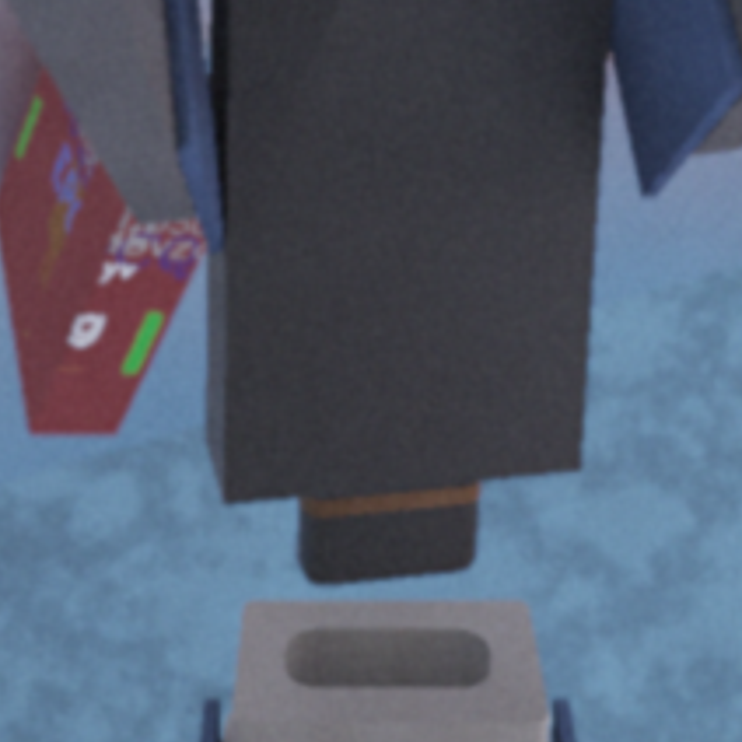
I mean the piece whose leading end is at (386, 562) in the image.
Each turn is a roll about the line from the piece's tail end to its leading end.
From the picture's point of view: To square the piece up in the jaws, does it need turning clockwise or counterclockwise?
Clockwise
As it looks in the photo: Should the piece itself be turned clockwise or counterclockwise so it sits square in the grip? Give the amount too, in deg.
Clockwise, 8°
